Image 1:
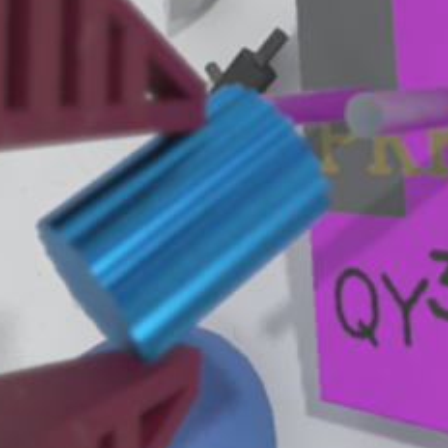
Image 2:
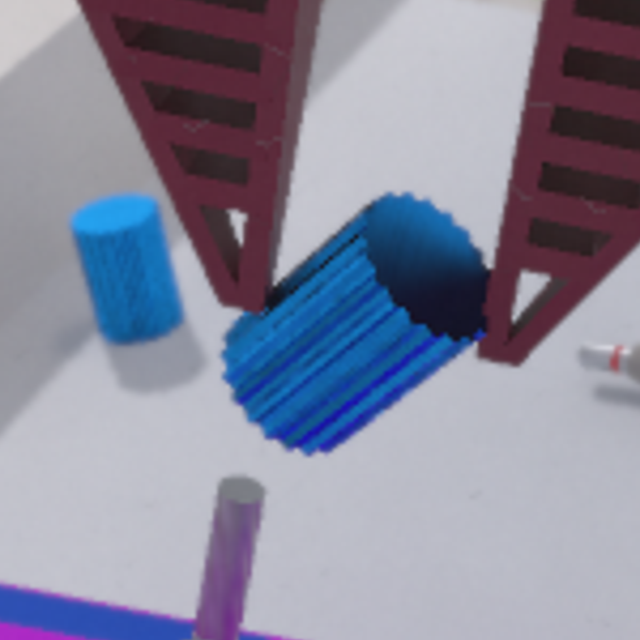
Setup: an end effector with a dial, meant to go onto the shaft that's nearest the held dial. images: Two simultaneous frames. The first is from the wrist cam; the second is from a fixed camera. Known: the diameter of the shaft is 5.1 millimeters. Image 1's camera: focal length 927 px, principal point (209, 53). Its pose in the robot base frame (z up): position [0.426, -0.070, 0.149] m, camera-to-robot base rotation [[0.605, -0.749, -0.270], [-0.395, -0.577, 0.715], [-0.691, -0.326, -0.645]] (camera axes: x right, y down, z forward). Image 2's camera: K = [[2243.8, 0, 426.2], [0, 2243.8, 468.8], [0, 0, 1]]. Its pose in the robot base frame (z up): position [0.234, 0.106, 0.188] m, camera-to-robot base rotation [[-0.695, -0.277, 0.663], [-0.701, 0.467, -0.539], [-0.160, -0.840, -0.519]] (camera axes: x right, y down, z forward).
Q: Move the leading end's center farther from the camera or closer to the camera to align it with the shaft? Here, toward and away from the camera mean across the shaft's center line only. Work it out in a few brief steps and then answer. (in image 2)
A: Image 2: leading end at (287, 383), shaft at (242, 489)
Image 1: leading end at (271, 151), shaft at (363, 115)
Let g be the gap along the axis, d the offset away from image 2's camera, and s the offset to the right in image 2
s ≈ 2.7 mm
In image 2 it looks 11.3 mm out along the axis: 0.83 g + 0.56 d = 11.3
In image 1 it looks 9.7 mm out along the axis: 0.59 g - 0.8 d + 0.04 s = 9.7
Solving: g = 14.5 mm, d = -1.3 mm
Answer: Farther
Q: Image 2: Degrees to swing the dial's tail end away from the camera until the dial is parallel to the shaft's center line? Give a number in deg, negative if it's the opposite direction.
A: 18
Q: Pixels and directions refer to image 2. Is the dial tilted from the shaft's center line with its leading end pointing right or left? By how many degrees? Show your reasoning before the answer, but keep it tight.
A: Leading end at (287, 383)
20 mm back along its center line: (409, 283)
If it were straight, that would be at (320, 208)
The difference has a component of 100.4 px right
At about 10.43 px/mm, that's 100.4 / 10.43 = 9.6 mm
Its tail end leans asin(9.6 / 20) = 29° that way, so its leading end points left
Answer: Left, 29°
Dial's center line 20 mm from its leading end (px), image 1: (117, 272)
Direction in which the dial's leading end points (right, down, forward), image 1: [0.75, -0.52, 0.41]
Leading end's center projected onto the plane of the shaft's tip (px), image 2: (266, 500)
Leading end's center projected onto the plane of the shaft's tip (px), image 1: (357, 139)
